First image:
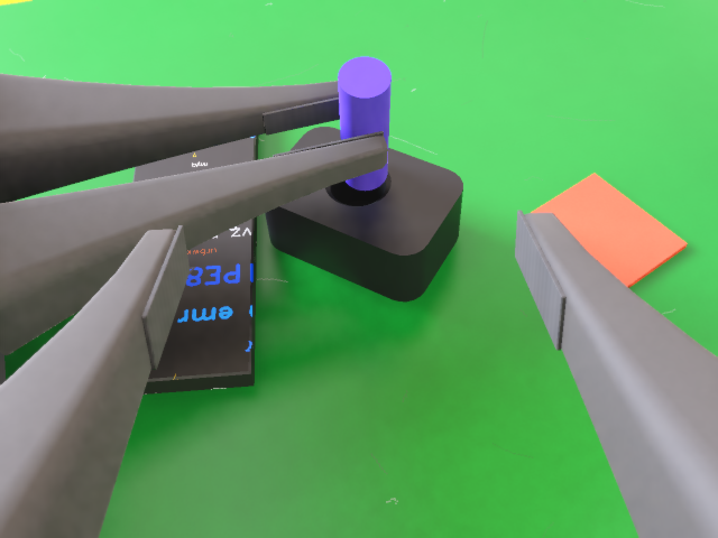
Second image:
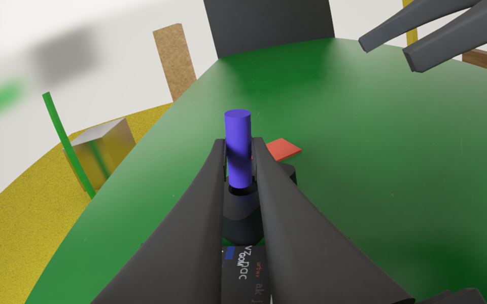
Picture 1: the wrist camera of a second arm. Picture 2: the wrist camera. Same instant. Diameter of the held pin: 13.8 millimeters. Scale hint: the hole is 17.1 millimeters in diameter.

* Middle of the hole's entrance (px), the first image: (357, 182)
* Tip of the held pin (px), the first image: (364, 171)
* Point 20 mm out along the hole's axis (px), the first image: (355, 132)
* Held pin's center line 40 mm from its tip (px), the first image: (364, 84)
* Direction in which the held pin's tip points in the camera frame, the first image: [0.00, 0.46, 0.89]
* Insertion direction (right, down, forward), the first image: [0.03, 0.62, 0.79]
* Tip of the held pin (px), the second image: (240, 181)
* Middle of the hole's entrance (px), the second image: (244, 185)
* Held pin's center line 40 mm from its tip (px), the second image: (237, 118)
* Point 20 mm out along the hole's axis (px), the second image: (237, 156)
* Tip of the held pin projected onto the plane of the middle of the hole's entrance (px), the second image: (241, 183)
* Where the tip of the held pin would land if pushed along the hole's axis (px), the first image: (365, 175)
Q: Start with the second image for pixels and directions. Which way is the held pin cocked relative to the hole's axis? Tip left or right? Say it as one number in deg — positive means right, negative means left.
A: -10
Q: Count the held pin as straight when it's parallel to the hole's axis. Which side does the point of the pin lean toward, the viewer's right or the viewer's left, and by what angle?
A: The viewer's left, 10°
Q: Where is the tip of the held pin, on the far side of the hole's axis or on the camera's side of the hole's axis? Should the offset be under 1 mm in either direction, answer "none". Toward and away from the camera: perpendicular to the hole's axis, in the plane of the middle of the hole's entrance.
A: Far side
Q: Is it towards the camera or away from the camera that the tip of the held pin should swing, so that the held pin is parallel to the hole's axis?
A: Towards
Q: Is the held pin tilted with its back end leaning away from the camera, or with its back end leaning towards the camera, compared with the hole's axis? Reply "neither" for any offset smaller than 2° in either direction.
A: Towards
